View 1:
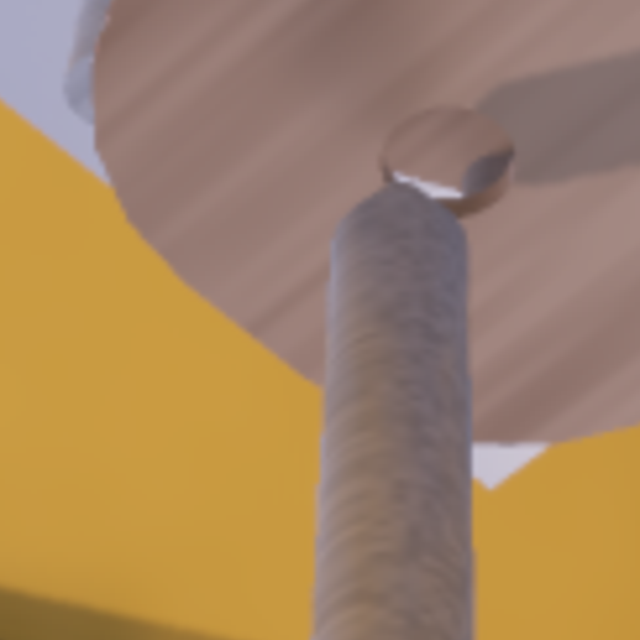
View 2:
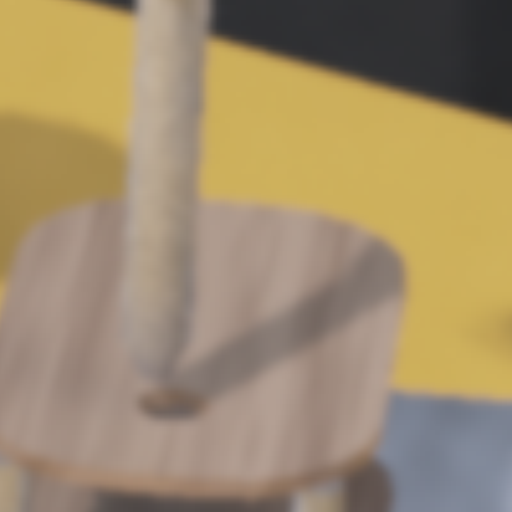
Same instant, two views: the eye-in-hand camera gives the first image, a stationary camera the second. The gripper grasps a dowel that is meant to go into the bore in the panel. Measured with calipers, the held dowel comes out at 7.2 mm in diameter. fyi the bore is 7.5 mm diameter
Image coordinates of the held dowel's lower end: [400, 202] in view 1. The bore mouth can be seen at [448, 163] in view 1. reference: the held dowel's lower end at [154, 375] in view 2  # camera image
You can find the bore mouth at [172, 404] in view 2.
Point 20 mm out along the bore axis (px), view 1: [449, 388]
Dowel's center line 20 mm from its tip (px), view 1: [396, 437]
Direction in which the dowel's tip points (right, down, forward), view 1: [0.03, -0.53, 0.85]
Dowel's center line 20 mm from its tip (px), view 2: [163, 196]
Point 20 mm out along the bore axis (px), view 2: [182, 226]
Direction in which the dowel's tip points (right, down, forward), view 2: [-0.05, 0.95, 0.30]
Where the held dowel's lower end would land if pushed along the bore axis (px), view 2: [152, 410]
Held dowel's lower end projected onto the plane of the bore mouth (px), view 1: [401, 161]
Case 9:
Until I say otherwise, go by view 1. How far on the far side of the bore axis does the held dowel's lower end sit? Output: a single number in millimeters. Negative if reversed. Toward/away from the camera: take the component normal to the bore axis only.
-0.1
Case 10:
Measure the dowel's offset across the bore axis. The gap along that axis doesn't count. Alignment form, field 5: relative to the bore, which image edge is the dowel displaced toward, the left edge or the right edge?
Left edge
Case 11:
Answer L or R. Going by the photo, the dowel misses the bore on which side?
L
